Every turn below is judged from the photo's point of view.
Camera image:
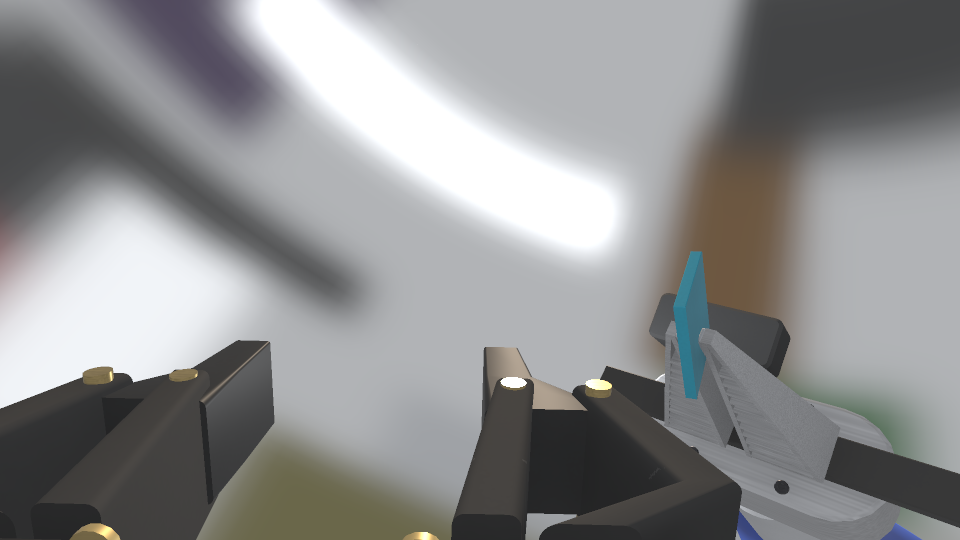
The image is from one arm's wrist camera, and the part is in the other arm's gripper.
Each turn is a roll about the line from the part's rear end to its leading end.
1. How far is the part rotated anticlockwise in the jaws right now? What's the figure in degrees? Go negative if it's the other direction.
15

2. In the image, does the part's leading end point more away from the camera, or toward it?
toward

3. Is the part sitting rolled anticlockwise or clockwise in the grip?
anticlockwise
